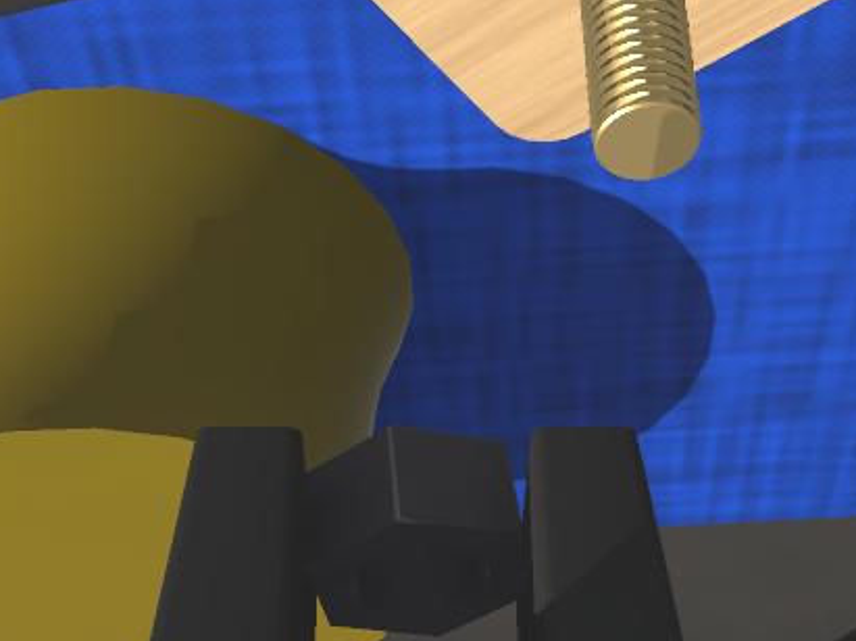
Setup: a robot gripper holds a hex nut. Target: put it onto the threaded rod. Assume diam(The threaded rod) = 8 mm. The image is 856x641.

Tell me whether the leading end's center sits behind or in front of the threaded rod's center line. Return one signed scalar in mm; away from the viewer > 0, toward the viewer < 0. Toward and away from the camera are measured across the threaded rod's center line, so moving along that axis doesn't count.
-3.3

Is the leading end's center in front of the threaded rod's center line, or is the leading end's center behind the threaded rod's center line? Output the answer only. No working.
in front

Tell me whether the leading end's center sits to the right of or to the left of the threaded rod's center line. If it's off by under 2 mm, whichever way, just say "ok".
left

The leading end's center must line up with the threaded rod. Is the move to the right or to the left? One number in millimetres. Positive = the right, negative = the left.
+17.2

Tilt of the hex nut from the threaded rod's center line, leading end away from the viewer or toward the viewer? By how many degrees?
toward, 1 deg

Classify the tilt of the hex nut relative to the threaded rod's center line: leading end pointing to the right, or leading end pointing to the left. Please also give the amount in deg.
left, 4 deg

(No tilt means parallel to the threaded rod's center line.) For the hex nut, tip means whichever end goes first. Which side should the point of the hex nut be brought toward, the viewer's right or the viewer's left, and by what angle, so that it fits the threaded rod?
The viewer's right, 4°
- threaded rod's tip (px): (647, 144)
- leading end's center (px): (410, 488)
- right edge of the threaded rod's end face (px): (701, 139)
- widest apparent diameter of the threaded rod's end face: 108 px
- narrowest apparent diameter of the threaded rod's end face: 76 px
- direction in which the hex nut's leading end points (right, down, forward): [-0.09, -0.88, 0.47]
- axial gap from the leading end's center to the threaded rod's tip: 30.4 mm
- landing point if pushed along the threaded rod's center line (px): (404, 130)
